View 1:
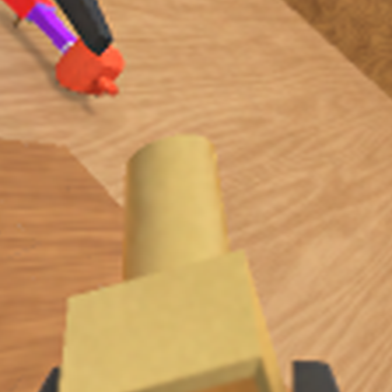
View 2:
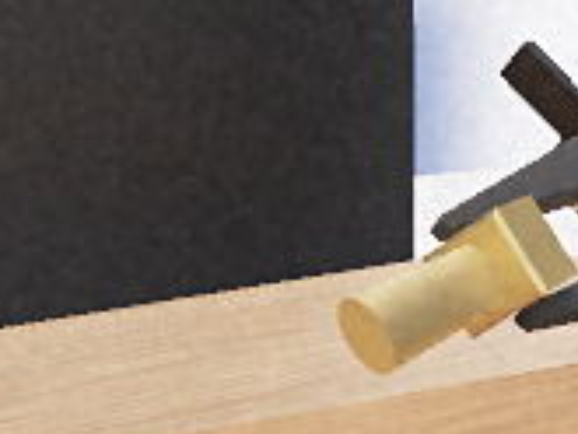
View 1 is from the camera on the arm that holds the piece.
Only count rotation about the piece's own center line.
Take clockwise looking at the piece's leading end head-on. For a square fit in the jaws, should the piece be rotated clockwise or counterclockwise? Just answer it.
counterclockwise

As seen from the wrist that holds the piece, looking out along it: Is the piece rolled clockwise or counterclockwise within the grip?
counterclockwise

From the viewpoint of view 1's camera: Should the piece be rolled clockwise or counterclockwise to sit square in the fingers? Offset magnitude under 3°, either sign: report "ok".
clockwise

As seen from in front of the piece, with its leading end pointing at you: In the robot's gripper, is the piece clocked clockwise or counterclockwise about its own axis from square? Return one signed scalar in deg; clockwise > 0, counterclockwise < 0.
+14
